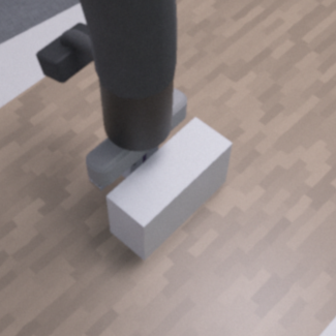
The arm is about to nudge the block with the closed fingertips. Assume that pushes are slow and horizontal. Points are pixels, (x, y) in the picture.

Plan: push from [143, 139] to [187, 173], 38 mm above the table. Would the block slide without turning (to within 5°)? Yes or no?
No
